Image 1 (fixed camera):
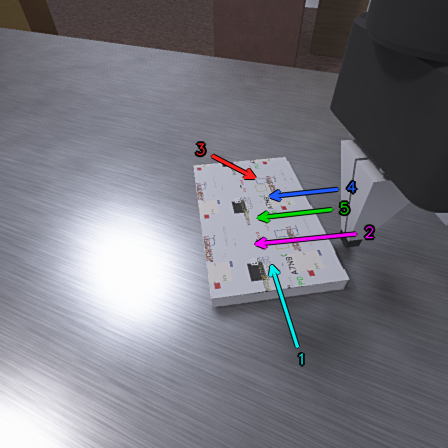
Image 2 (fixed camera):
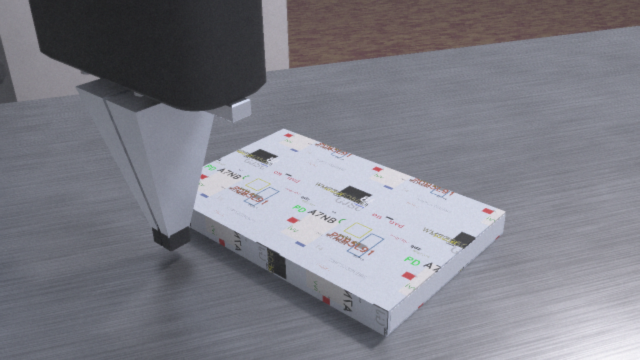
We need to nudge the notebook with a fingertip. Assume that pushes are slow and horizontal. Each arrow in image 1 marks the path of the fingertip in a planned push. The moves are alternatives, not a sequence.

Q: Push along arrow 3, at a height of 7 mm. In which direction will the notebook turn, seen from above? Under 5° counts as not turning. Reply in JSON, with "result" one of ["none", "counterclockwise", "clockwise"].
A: {"result": "clockwise"}

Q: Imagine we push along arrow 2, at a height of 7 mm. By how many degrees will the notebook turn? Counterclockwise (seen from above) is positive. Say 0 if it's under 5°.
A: -27
